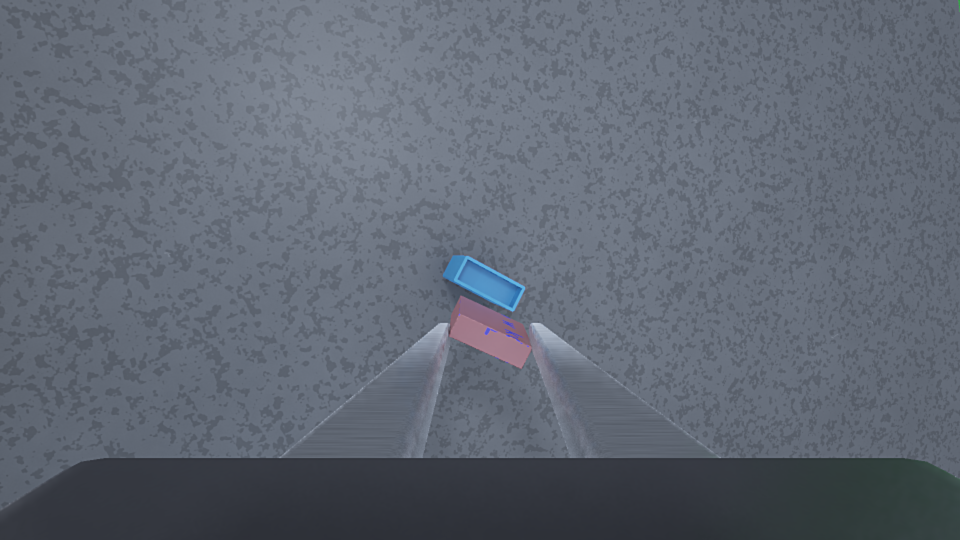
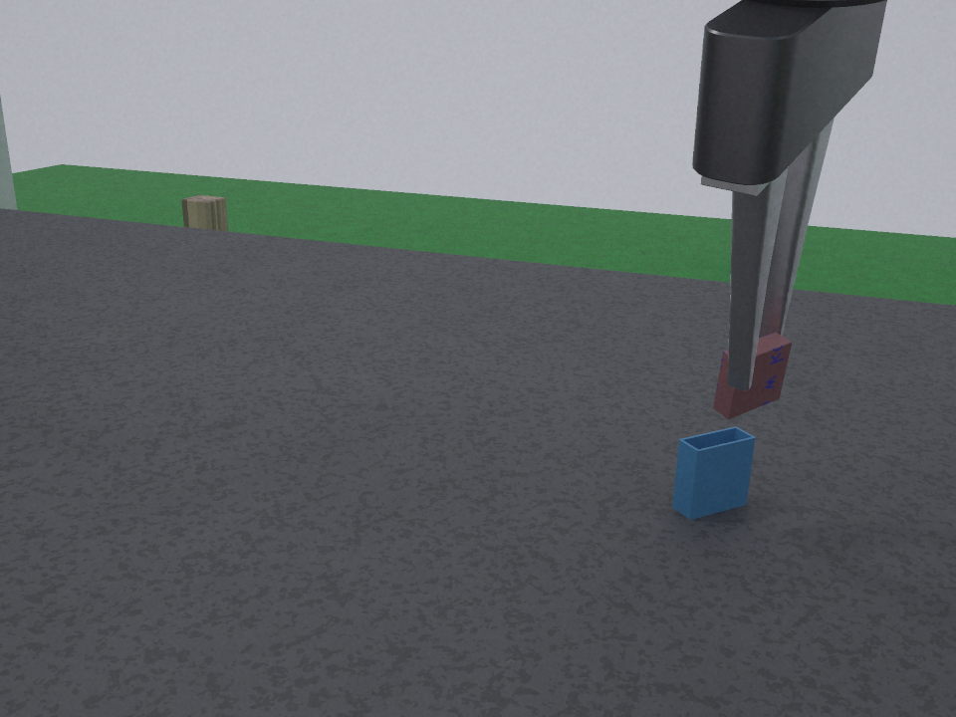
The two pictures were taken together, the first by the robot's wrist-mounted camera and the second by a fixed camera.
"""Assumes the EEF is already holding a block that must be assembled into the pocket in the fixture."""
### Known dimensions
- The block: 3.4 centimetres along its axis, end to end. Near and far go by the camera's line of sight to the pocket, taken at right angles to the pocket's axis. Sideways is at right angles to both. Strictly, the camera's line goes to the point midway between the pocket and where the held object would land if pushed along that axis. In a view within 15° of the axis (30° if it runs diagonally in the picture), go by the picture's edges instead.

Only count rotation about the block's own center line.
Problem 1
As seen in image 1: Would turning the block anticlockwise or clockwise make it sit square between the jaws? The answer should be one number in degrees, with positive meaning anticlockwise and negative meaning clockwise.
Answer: +26
